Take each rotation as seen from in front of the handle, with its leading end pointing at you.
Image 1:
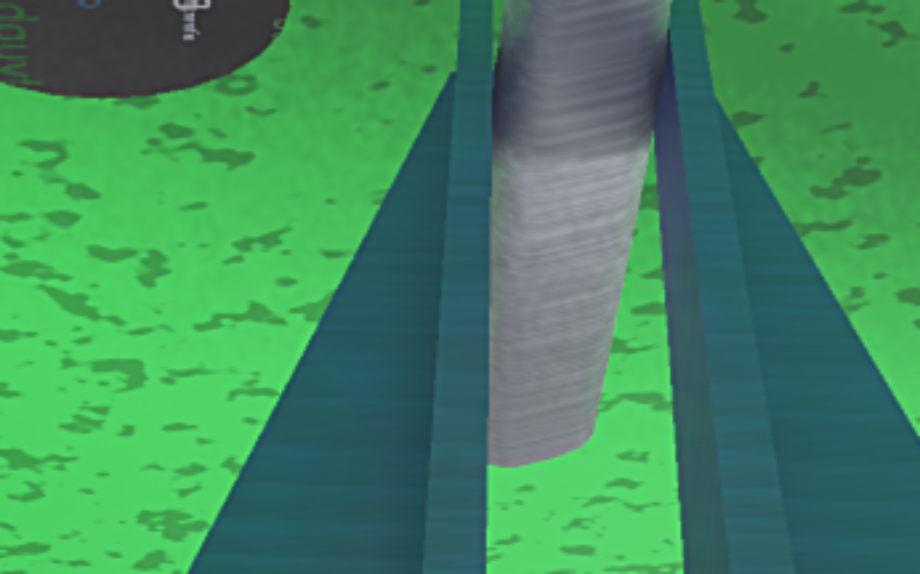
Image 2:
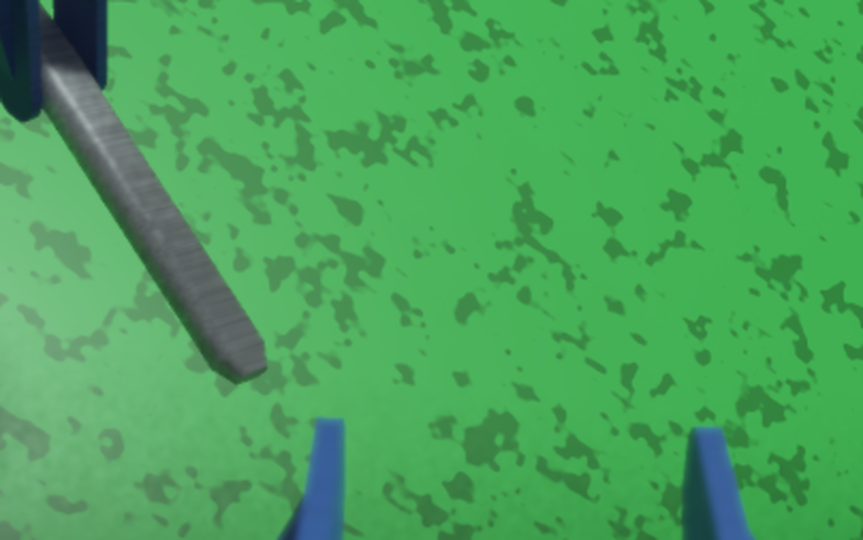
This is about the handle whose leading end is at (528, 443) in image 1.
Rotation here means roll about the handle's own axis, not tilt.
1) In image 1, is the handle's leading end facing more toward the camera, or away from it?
Away
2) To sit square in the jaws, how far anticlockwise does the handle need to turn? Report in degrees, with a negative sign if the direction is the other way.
+16
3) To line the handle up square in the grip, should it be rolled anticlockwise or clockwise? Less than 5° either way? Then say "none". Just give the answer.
Anticlockwise
